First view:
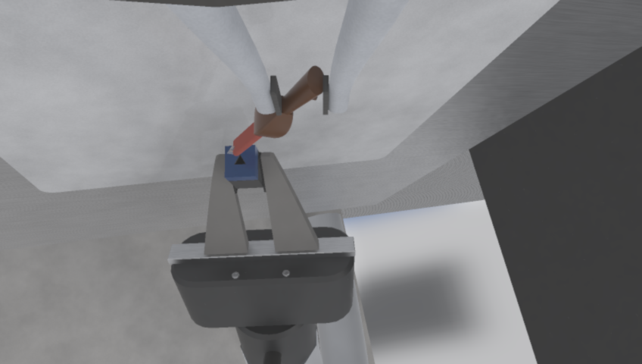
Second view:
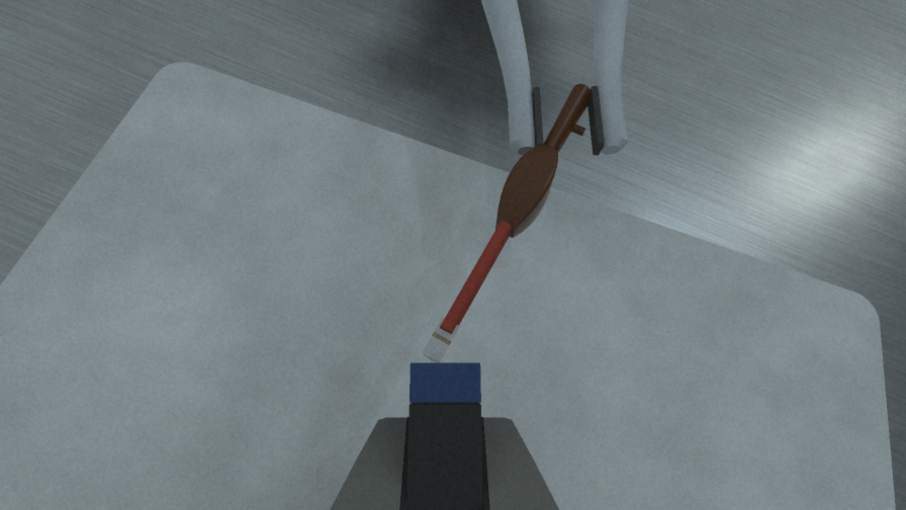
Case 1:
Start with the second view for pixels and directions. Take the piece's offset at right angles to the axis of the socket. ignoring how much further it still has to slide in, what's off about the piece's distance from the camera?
it's too far
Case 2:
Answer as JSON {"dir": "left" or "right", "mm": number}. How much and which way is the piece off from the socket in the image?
{"dir": "left", "mm": 3.7}
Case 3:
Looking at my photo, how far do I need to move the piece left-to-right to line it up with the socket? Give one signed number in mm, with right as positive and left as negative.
+3.7 mm
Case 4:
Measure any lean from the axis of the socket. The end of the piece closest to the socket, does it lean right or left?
It leans left.
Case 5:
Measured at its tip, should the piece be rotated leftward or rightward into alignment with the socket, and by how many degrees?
Rightward, 29°
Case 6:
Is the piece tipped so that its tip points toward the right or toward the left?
Its tip points toward the left.
